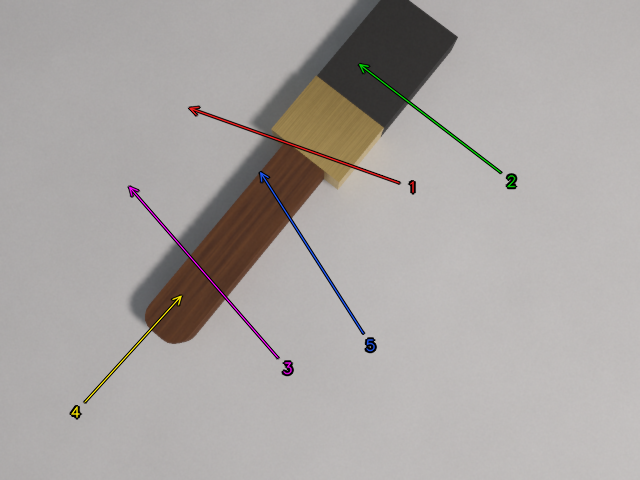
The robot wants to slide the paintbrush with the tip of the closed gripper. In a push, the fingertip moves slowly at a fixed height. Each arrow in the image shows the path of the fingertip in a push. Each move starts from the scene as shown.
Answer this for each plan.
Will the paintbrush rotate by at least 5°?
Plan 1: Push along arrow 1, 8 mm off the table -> Yes.
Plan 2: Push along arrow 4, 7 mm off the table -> No.
